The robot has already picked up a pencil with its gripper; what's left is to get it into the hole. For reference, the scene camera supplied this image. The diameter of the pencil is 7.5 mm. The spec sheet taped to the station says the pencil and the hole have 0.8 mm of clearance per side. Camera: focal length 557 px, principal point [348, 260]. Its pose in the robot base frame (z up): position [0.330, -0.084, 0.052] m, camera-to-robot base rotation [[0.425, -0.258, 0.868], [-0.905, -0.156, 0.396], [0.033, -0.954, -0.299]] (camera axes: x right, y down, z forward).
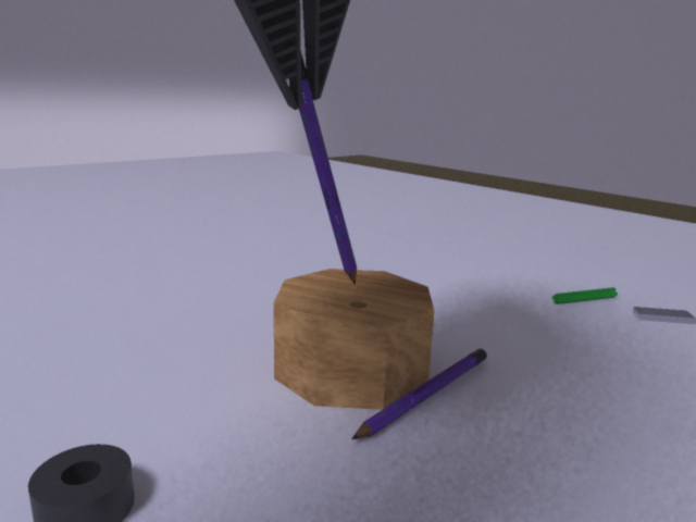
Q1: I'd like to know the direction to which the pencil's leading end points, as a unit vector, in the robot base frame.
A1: [0.34, -0.12, -0.93]
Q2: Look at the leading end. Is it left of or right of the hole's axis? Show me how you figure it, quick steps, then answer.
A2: Leading end at [354, 284], hole at [358, 304]
Gap along the axis ≈ 11.7 mm
Pushed straight in, it lands at [353, 305]
Its miss has a component of 4.1 px left
Scale that way ≈ 1.98 px/mm
Offset = 4.1 / 1.98 = 2.1 mm
=> left
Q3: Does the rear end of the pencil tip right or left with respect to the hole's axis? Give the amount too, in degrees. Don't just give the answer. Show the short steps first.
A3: Leading end at [354, 284]
50 mm back along its center line: [330, 195]
If it were straight, that would be at [358, 184]
The difference has a component of 26.7 px left
At about 2.17 px/mm, that's 26.7 / 2.17 = 12.3 mm
Its rear end leans asin(12.3 / 50) = 14° that way, so its leading end points right
=> left, 14°
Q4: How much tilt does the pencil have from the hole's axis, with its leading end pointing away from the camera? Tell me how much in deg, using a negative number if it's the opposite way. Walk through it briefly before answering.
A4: If it were straight, the pencil would be seen about 70° from end-on
It's seen about 55° from end-on
Its rear end leans 70 - 55 = 15° toward the camera, so its leading end points away from the camera
=> 15
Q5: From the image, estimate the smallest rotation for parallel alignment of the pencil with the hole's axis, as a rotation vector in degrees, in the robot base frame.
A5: [7, 20, 0]
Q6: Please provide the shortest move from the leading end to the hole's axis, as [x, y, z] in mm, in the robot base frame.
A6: [2.6, -1.1, 0.0]
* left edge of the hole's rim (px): [349, 304]
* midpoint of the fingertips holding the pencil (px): [304, 101]
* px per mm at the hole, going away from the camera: 0.7
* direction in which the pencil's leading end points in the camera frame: [0.22, 0.82, 0.53]
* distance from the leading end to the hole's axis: 2.8 mm
